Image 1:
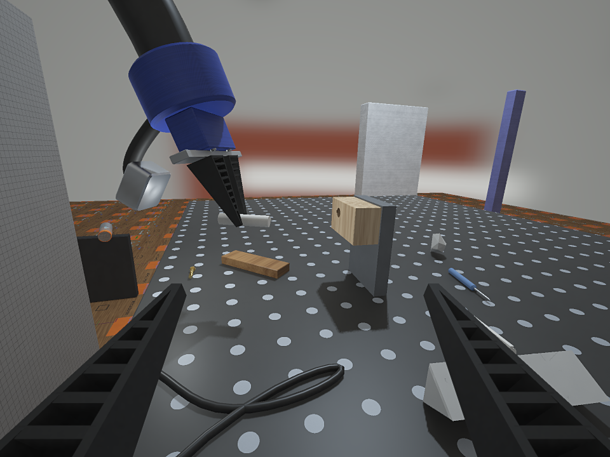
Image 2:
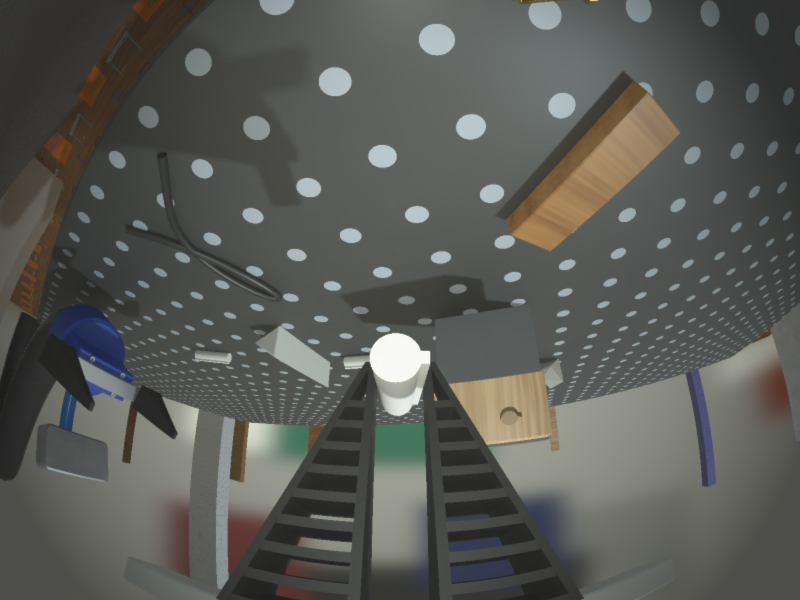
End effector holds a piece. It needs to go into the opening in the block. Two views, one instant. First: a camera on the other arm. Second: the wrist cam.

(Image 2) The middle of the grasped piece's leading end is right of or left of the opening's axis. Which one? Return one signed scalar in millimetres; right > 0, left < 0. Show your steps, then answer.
Tip at (397, 400), opening at (509, 415)
Gap along the axis ≈ 82.2 mm
Pushed straight in, it lands at (445, 425)
Its miss has a component of 65.1 px left
Scale that way ≈ 1.71 px/mm
Offset = 65.1 / 1.71 = 38.1 mm
Final answer: -38.1

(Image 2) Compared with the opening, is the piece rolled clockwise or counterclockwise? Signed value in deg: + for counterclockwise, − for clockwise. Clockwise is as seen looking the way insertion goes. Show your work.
Across its tip, its midline runs from (379, 400) to (415, 400)
Matched to the opening, that would run from (379, 400) to (415, 400)
So it's rolled about 0°
Final answer: 0

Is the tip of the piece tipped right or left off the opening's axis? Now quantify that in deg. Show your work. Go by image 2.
Tip at (397, 400)
30 mm back along its center line: (396, 379)
If it were straight, that would be at (359, 379)
The difference has a component of 35.1 px right
At about 3.51 px/mm, that's 35.1 / 3.51 = 10.0 mm
Its back end leans asin(10.0 / 30) = 19° that way, so its tip points left
Final answer: Left, 19°

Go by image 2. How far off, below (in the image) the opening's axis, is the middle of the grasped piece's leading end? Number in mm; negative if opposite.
+1.6
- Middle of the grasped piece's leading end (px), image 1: (269, 221)
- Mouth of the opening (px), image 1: (338, 212)
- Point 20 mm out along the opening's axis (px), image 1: (321, 213)
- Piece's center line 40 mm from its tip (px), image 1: (227, 219)
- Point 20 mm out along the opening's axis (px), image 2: (509, 411)
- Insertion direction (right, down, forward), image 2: [0.33, 0.47, 0.82]
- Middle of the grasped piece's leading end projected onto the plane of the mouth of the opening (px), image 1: (351, 218)
